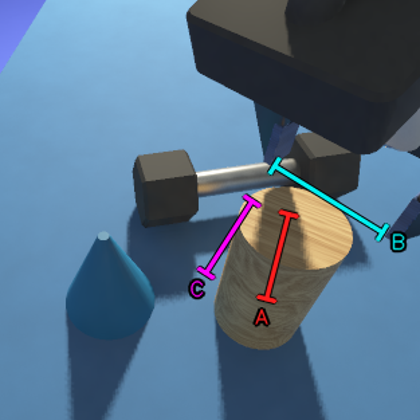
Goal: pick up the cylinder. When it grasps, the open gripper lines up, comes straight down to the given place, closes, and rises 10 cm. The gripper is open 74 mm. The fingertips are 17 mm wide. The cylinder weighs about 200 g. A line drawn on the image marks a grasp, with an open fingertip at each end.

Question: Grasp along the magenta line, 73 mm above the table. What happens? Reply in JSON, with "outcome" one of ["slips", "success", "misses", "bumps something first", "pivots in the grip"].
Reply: {"outcome": "slips"}
